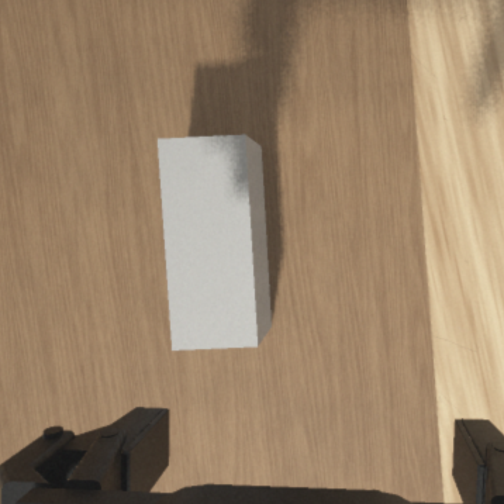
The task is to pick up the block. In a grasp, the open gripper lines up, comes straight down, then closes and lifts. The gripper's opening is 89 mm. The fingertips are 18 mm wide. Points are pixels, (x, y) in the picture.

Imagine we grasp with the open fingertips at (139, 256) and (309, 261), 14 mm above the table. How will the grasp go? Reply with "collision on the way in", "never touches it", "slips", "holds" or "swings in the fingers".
holds
